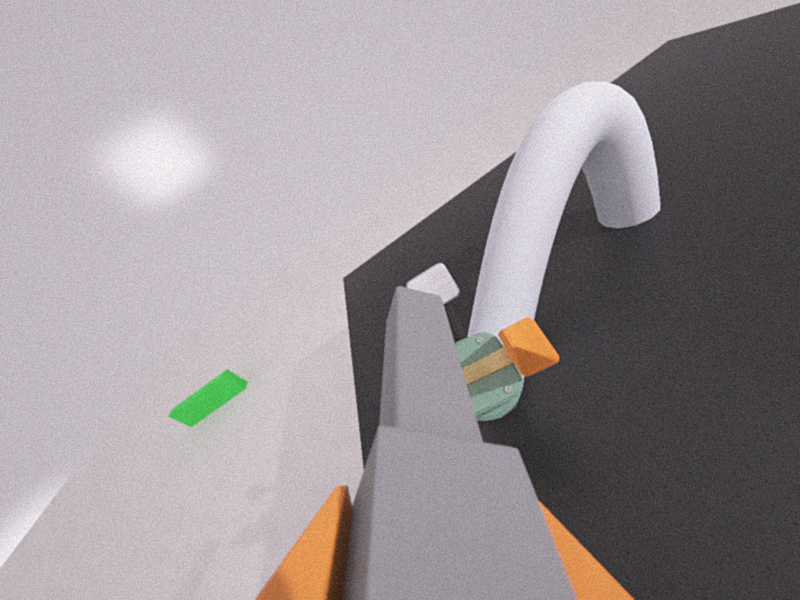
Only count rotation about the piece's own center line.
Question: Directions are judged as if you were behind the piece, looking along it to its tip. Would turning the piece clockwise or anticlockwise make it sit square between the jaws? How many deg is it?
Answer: Anticlockwise, 16.5°
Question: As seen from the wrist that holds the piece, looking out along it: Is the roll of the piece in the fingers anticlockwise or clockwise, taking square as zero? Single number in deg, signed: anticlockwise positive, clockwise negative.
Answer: -16.5
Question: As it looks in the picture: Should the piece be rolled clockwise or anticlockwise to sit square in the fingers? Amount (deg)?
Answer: Anticlockwise, 16.5°
